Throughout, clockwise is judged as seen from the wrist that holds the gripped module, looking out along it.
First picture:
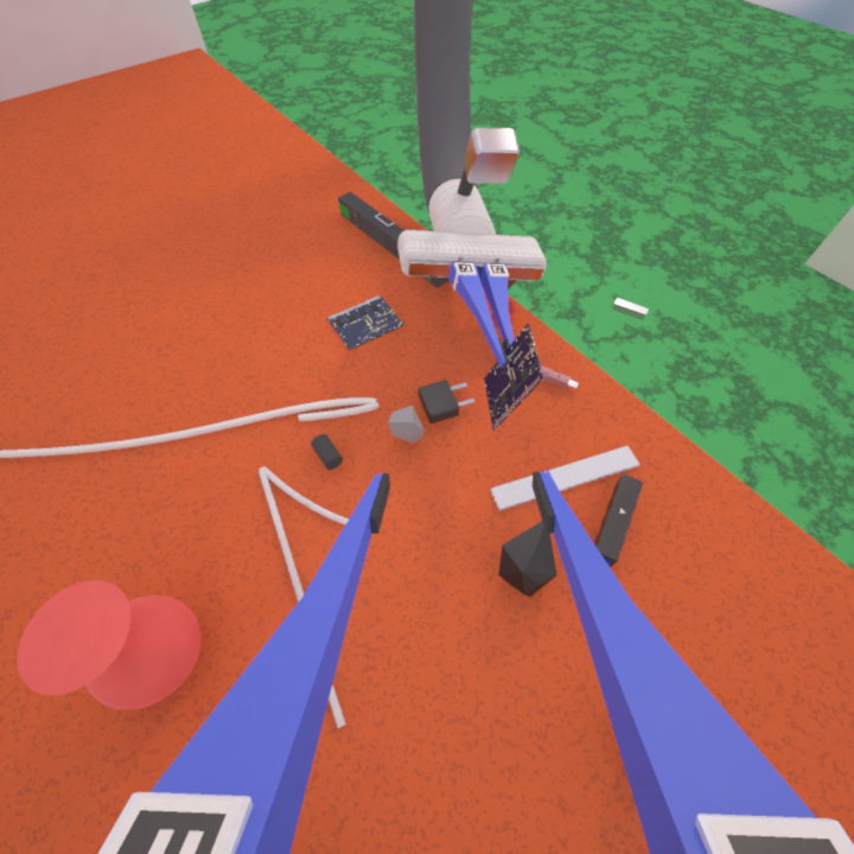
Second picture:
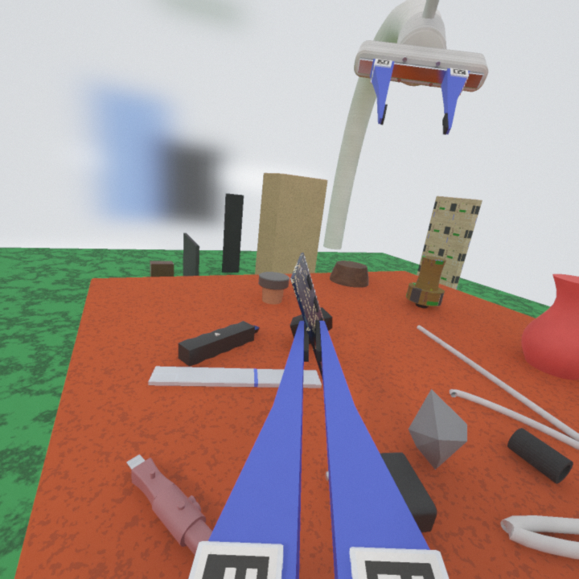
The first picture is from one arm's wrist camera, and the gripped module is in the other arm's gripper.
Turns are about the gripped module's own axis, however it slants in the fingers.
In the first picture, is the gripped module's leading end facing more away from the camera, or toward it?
toward
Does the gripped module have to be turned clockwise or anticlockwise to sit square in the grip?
clockwise
